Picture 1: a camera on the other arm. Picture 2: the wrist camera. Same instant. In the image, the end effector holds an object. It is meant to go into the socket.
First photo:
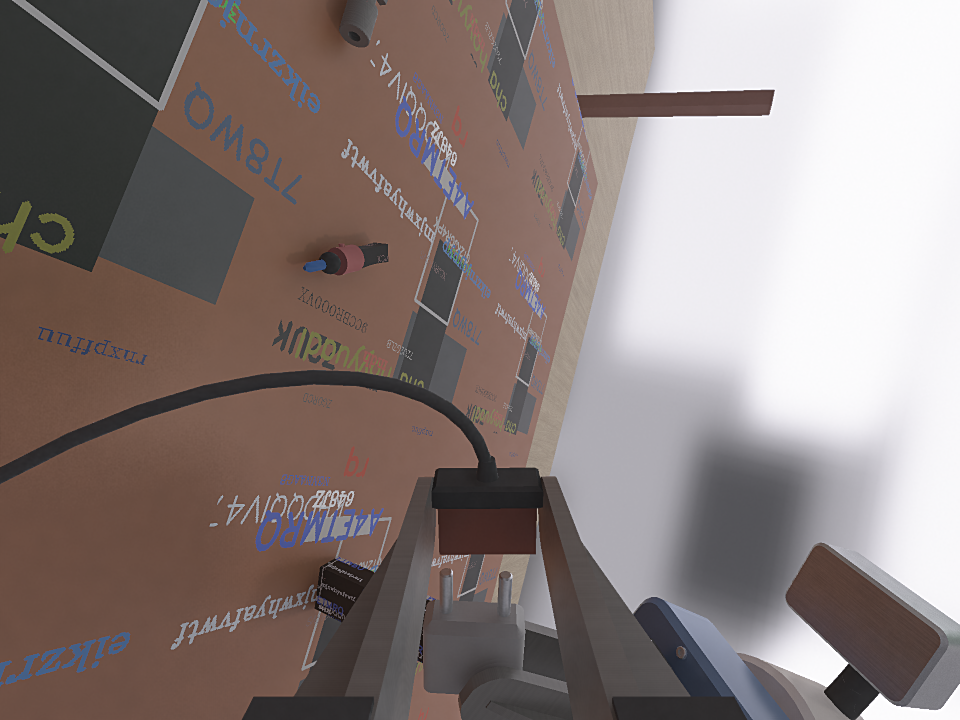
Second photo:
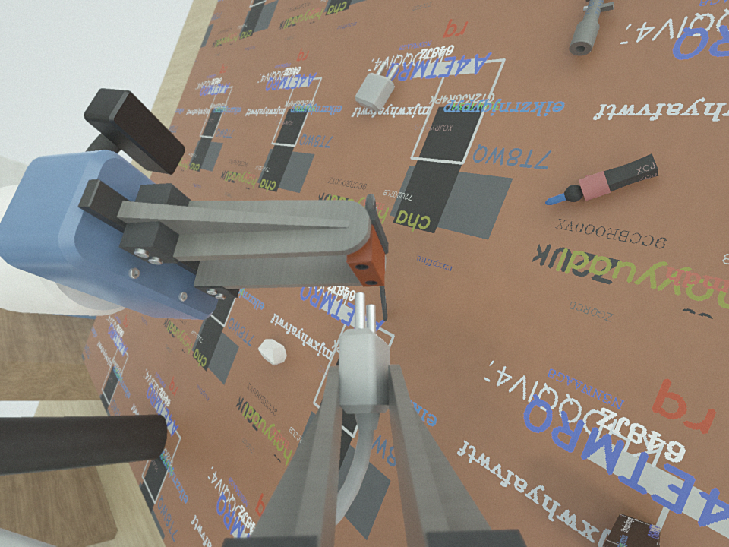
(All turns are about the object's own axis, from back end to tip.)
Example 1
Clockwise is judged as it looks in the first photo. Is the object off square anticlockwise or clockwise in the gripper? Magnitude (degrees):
Clockwise, 15°
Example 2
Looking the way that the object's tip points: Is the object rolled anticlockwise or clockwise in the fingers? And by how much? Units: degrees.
Anticlockwise, 15°
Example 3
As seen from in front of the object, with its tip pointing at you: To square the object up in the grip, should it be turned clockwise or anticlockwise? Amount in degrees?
Anticlockwise, 15°
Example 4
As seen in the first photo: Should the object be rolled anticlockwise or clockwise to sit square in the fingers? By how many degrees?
Anticlockwise, 15°
